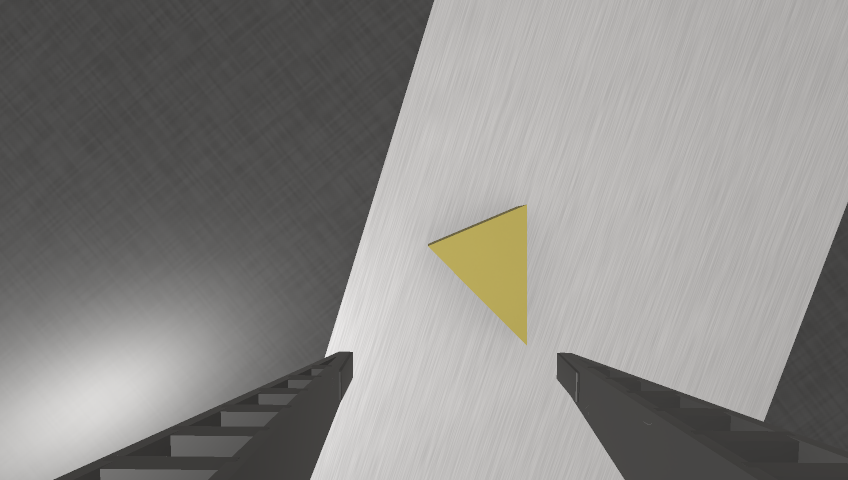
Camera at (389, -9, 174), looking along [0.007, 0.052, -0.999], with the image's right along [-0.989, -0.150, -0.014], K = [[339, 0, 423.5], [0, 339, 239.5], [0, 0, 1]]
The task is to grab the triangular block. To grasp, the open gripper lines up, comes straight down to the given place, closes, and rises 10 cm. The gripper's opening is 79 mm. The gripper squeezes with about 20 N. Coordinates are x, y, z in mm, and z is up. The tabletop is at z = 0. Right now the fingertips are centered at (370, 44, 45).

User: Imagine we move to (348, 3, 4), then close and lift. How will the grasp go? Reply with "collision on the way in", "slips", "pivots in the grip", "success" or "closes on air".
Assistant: success

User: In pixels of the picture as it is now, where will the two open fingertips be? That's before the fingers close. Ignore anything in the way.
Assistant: (426, 258) and (583, 258)

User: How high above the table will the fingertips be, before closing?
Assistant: 4 mm
